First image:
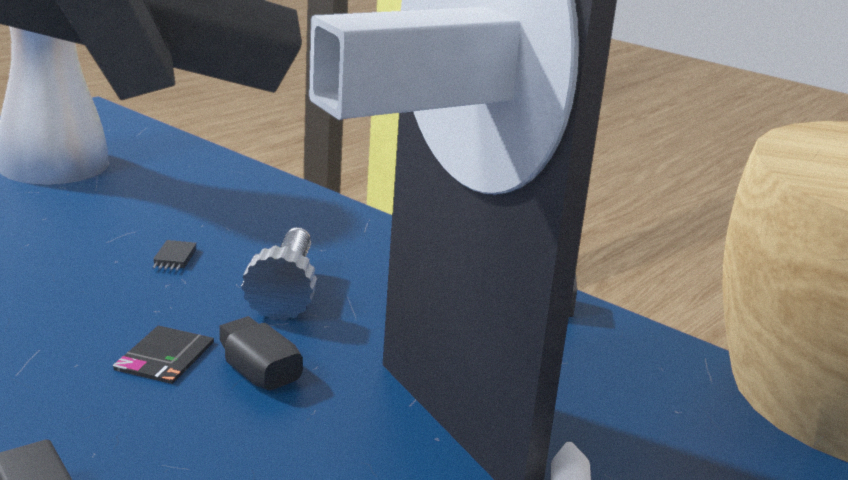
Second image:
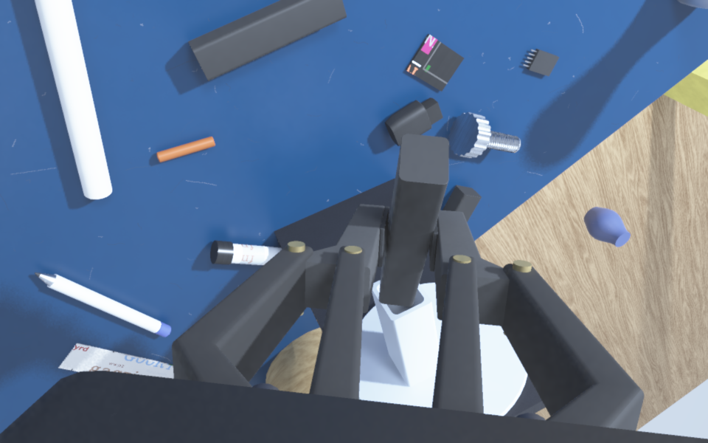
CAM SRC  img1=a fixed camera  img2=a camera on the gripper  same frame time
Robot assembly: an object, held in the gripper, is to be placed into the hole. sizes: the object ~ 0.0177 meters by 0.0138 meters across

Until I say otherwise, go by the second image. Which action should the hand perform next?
Tilt the object's tail end 11.4° left and 14.4° to the far side, pivoting on its tip. Turn it 30.5° counterclockwise, as seen from its tail end. Shift the object 0.58 cm to the far side. Then push it straight in.
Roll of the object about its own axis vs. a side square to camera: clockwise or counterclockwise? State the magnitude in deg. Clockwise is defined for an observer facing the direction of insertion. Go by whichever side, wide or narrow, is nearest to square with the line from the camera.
Counterclockwise, 7.4°
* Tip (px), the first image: (284, 51)
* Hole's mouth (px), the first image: (326, 67)
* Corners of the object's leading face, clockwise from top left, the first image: (296, 6), (303, 45), (273, 96), (268, 57)
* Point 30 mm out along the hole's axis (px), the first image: (212, 76)
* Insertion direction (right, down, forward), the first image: [0.86, -0.16, 0.49]
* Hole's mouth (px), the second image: (400, 293)
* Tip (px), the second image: (397, 285)
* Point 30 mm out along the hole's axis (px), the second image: (389, 244)
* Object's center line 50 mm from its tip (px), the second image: (412, 214)
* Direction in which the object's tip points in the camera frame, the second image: [-0.03, 0.56, 0.83]
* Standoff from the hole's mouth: 1.23 cm
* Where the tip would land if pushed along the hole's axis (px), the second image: (401, 304)
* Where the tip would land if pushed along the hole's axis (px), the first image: (330, 48)
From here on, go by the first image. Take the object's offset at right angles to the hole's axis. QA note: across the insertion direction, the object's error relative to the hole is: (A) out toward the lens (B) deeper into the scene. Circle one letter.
A
